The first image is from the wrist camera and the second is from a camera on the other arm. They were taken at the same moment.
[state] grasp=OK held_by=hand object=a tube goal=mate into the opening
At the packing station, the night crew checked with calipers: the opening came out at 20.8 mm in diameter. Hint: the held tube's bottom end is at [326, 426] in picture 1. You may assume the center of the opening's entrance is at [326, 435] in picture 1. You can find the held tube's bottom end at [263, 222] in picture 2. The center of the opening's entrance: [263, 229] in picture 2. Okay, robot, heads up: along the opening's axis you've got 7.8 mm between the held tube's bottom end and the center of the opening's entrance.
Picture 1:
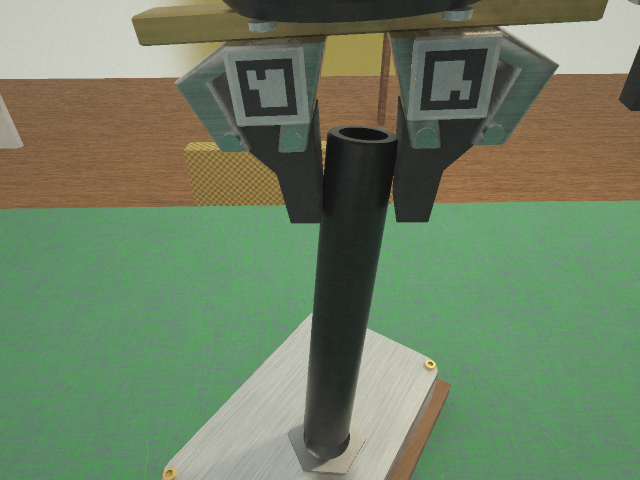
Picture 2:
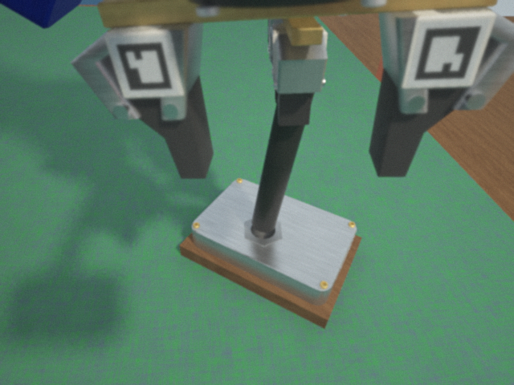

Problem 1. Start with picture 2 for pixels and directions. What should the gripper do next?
Swing the tube's back end 6.0 degrees left and 3.5 degrees away from the camera, pivoting on its tip. Then push it straight in.
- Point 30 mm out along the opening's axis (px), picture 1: [327, 395]
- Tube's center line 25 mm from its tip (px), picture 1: [331, 386]
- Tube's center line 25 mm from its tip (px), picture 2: [268, 201]
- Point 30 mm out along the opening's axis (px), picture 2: [265, 202]
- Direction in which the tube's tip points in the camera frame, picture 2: [-0.15, 0.70, 0.70]
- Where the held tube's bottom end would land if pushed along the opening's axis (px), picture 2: [263, 229]
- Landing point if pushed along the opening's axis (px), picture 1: [326, 435]

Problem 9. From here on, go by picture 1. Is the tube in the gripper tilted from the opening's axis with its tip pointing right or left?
Left
